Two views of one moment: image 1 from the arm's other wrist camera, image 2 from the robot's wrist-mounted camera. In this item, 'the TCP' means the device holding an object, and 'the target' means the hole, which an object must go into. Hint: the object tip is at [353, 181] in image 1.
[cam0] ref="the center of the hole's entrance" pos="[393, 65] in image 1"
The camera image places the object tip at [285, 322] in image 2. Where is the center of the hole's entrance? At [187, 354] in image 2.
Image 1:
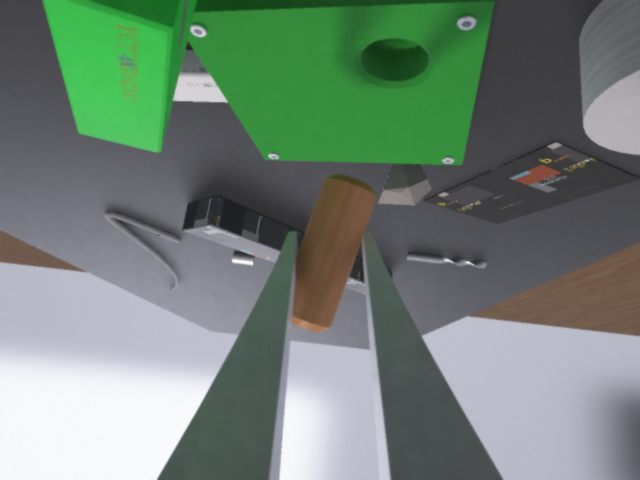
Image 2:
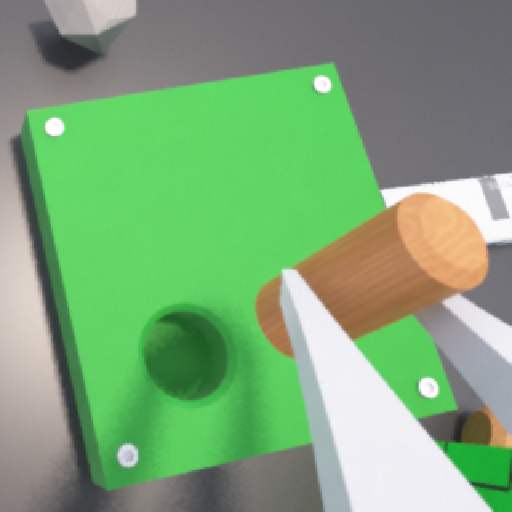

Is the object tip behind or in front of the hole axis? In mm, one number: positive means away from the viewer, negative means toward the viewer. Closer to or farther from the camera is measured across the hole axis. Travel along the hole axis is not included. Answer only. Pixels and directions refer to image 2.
+8
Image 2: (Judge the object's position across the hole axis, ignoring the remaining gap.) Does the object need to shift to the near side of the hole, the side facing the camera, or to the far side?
near
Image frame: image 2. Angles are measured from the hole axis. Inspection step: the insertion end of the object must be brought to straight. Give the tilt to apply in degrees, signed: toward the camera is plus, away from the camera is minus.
-16°
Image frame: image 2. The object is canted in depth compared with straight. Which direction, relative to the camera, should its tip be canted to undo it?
Away from the camera
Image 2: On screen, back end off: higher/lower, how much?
Higher, 10°
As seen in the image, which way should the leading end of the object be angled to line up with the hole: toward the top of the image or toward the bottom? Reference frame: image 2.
top
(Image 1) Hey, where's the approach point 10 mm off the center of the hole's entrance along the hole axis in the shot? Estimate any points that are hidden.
[391, 96]
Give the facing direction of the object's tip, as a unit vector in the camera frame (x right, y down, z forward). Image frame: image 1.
[0.34, -0.94, 0.07]
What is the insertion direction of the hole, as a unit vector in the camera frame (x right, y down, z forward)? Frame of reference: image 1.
[0.11, -0.95, 0.30]
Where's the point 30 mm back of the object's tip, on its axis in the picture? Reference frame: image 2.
[404, 258]
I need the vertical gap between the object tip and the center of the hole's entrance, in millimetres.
34 mm
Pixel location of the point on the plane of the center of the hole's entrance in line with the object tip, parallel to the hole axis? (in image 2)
[221, 336]
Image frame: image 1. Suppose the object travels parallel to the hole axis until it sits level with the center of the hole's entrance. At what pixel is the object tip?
[364, 71]
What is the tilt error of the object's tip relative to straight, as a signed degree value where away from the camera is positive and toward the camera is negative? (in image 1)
-12°
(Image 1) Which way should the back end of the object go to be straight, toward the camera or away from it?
Toward the camera, by 12°.
